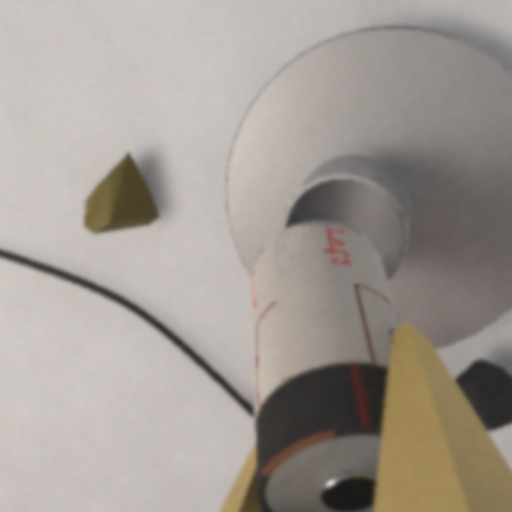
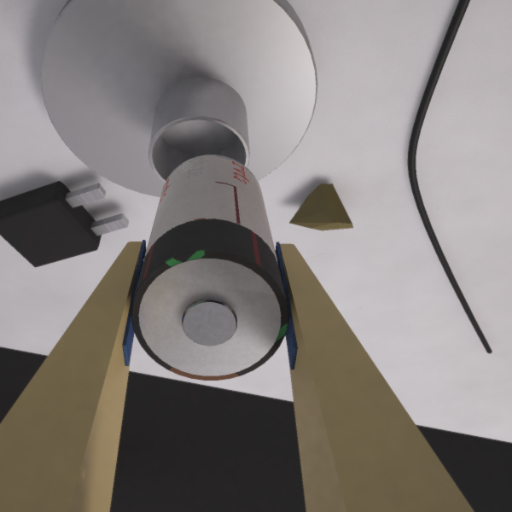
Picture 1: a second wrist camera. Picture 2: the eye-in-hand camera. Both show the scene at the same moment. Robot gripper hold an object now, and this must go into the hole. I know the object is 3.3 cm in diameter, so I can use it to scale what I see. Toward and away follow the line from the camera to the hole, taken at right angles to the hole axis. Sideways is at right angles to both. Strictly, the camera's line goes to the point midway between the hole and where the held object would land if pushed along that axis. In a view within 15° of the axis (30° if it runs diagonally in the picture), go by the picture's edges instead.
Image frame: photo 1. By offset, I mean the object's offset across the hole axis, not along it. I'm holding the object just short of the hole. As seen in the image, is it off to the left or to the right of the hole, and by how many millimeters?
To the left, 2 mm
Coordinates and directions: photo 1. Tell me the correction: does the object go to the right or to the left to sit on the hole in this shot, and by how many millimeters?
To the right, 2 millimeters
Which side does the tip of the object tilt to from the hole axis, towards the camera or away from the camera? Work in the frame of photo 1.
towards
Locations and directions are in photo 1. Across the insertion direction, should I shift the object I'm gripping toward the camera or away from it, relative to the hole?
I should shift it toward the camera.
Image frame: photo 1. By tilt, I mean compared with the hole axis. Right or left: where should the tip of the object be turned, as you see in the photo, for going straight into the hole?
right
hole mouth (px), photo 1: (343, 237)
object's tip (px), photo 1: (317, 275)
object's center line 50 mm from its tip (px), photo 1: (343, 437)
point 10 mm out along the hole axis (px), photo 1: (338, 249)
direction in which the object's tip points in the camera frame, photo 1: [-0.11, -0.64, 0.76]
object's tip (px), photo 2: (211, 202)
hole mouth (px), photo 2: (199, 158)
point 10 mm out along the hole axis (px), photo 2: (198, 177)
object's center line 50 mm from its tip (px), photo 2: (210, 290)
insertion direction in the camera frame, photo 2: [0.03, -0.68, 0.73]
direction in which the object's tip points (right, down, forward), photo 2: [0.03, -0.37, 0.93]
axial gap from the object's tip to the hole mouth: 22 mm
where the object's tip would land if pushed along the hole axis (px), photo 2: (212, 159)
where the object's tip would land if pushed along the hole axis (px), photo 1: (330, 246)
